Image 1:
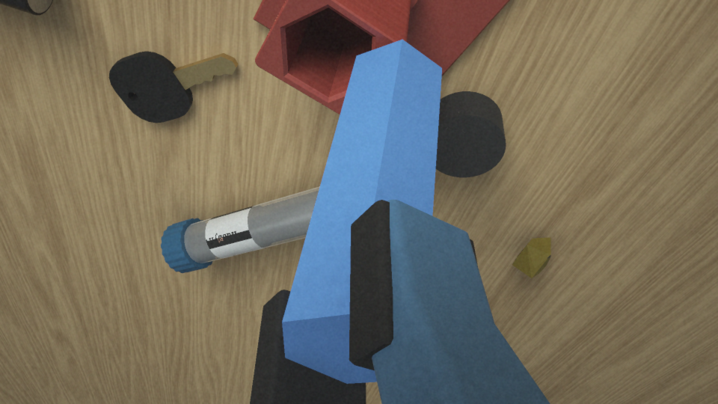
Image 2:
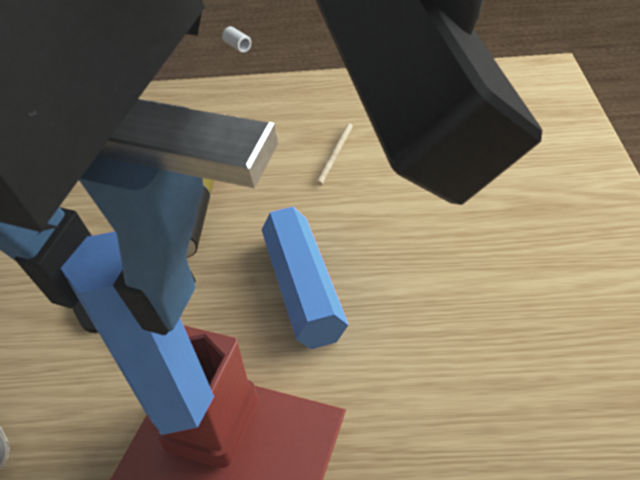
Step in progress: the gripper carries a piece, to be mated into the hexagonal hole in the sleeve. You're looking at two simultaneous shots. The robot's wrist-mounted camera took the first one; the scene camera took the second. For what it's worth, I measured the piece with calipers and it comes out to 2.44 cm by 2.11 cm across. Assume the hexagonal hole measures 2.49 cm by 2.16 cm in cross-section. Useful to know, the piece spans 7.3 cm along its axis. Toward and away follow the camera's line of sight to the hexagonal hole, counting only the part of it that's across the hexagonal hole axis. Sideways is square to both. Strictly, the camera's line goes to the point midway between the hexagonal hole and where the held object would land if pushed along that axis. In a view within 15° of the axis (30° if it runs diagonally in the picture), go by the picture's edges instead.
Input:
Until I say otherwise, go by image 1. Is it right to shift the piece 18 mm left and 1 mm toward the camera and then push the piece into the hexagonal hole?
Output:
No. Swing the piece's tail end 3 deg toward the camera, pivoting on its tip. Twist it 2 deg counterclockwise, as seen from its tail end. Then make that move, and push it straight in.
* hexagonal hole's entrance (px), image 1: [328, 57]
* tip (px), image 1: [396, 83]
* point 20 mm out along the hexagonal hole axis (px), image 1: [313, 102]
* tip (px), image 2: [179, 403]
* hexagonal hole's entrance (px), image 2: [188, 362]
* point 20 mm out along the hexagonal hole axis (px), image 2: [176, 330]
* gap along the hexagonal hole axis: 2 mm
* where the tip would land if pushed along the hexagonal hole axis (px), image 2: [180, 407]
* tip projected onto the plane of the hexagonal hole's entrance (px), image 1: [396, 78]
